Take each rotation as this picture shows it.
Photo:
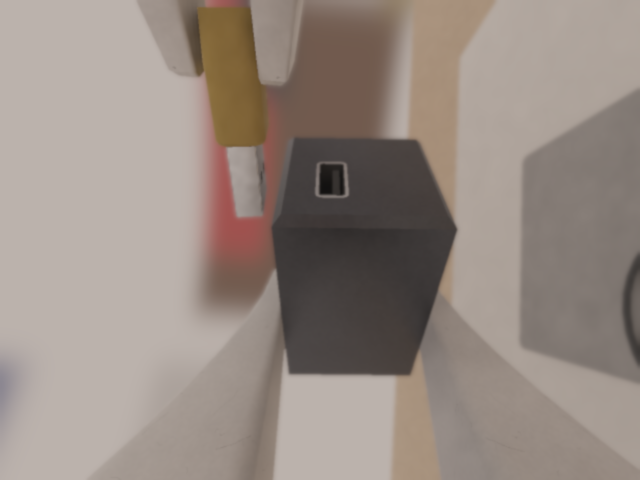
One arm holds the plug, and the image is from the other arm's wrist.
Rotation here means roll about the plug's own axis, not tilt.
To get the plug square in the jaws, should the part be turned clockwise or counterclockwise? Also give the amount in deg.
Clockwise, 8°
